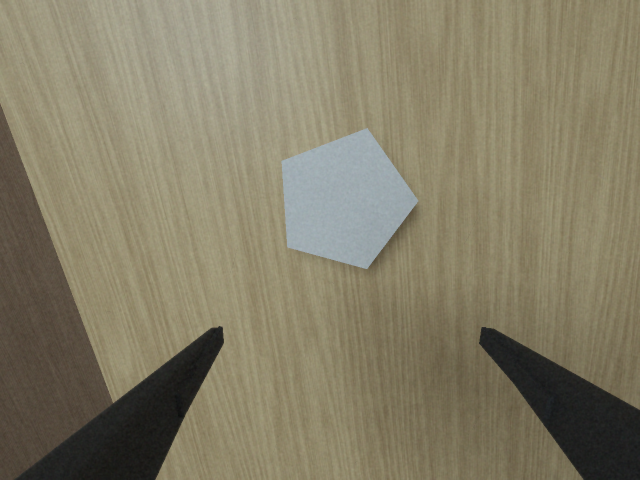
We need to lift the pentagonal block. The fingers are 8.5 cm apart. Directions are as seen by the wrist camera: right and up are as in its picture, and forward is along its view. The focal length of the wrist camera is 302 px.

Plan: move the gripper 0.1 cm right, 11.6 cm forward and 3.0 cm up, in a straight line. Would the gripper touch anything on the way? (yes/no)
yes
